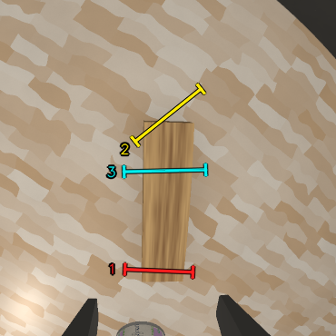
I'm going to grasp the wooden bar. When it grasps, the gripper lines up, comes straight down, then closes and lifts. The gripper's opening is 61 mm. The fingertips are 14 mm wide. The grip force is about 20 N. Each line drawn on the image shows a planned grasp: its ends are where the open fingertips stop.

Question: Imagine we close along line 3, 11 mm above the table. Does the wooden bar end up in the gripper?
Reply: Yes
